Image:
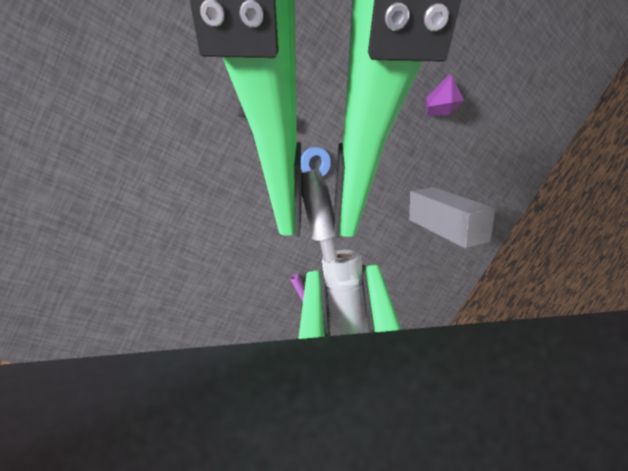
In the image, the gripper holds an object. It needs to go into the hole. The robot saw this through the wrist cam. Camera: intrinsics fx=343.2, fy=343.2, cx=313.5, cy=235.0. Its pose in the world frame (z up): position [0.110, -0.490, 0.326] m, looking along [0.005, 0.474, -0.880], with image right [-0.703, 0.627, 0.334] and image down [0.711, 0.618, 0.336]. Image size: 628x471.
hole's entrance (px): (341, 255)

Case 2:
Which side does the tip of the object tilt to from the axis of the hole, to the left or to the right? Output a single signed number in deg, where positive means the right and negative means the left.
6.2

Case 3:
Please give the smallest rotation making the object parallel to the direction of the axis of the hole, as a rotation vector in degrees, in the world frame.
[-2, 2, -6]
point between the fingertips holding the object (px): (317, 223)
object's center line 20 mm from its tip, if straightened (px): (325, 213)
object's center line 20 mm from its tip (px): (320, 213)

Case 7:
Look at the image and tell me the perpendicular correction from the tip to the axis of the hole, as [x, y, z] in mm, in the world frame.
[-5.9, 6.1, -10.0]

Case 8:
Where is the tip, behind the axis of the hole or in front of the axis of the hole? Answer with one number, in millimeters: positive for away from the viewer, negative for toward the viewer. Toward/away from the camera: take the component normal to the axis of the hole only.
-12.4

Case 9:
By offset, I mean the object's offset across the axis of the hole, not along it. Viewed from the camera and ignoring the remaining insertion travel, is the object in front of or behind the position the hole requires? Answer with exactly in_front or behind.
in_front

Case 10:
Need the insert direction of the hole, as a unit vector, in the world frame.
[0.59, 0.79, 0.13]
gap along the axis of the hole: 2.5 mm
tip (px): (331, 261)
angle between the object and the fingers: 29.7 degrees

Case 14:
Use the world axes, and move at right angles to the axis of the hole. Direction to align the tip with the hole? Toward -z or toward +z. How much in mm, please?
10.0 mm -z
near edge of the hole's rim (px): (341, 258)

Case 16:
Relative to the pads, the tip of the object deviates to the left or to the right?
right
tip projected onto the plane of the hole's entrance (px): (332, 266)
